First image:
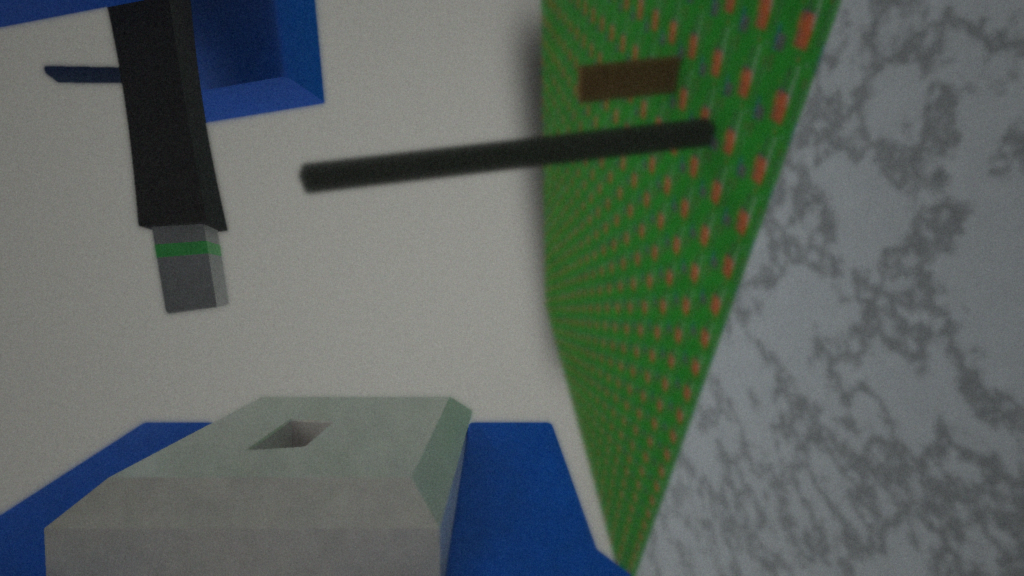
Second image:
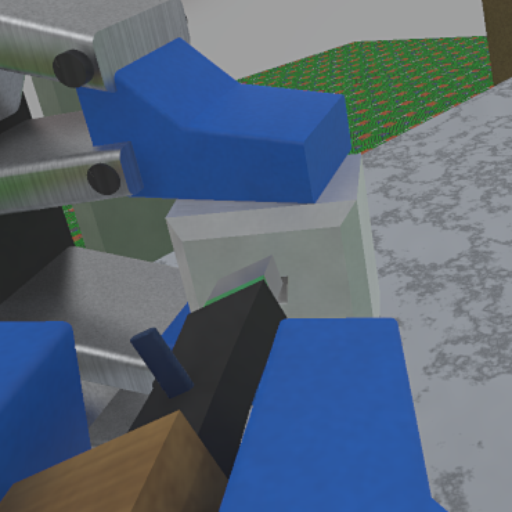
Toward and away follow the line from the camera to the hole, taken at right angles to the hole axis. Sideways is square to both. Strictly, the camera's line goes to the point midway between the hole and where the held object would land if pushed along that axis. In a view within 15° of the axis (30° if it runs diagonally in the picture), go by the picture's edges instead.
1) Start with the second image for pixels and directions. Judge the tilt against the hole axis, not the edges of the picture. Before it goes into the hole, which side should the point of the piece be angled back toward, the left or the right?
It should be angled back toward the left.
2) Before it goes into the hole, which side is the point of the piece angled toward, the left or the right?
It's angled toward the right.
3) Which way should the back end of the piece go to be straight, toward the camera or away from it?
Away from the camera, by 6.4°.
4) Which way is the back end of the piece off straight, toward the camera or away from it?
Toward the camera, by 6.4°.
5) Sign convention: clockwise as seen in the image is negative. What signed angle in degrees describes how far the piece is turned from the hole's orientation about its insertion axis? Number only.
20.8
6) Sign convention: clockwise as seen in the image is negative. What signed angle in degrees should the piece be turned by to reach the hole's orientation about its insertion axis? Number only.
-20.8
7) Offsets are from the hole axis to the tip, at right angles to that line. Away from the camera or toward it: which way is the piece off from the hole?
toward
